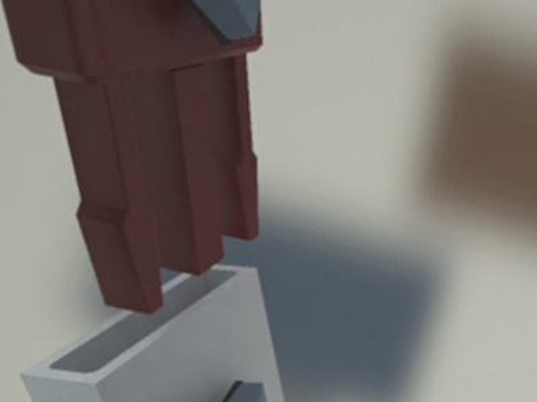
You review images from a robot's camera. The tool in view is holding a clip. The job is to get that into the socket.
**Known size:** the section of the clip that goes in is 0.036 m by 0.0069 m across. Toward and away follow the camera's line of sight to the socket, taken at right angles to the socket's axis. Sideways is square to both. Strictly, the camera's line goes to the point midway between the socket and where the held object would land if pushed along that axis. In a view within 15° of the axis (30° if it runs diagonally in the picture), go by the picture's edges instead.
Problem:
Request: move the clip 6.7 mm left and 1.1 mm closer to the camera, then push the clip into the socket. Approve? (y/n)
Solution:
No. Swing the clip's tail end 6 degrees left and 5 degrees farther from the camera, pivoting on its leading end. Roll it 3 degrees clockwise, as seen from its tail end. Then make that move, and slide it straight in.
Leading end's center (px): (191, 264)
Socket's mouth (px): (156, 312)
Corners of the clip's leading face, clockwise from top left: (102, 304), (223, 226), (260, 234), (150, 315)
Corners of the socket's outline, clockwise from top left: (44, 368), (203, 267), (240, 271), (92, 374)
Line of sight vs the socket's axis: 68 degrees
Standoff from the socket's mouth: 6.2 mm
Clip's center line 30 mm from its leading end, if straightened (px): (132, 40)
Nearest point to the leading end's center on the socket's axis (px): (144, 275)
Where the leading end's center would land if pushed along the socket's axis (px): (201, 301)
